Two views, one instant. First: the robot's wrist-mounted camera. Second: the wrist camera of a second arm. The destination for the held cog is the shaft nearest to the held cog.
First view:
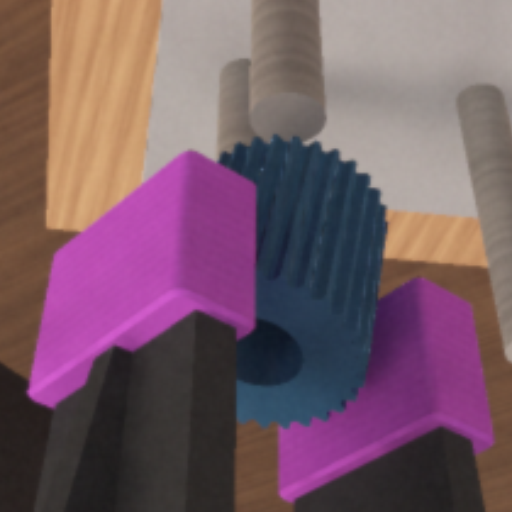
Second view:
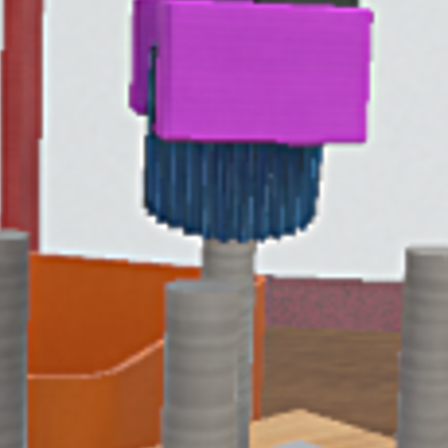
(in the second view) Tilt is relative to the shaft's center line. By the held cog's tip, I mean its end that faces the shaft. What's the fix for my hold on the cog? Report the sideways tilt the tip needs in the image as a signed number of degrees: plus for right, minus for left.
3°
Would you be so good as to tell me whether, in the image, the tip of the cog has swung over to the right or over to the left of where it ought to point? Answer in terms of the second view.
It has swung 3° over to the left.
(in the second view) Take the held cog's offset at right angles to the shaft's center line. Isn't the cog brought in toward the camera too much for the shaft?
No
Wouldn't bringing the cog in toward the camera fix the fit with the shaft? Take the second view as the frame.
Yes
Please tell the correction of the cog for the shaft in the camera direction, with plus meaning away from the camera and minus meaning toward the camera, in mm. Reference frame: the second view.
-4.7 mm
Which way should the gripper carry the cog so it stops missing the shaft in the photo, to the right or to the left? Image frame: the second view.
It should carry it to the left.
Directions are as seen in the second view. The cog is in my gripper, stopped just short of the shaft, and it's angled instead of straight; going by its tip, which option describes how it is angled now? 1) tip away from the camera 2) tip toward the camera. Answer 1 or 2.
1
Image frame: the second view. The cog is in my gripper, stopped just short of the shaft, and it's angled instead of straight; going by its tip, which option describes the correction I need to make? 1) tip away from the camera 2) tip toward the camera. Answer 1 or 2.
2
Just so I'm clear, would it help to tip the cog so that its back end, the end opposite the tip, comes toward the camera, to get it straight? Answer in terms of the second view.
No
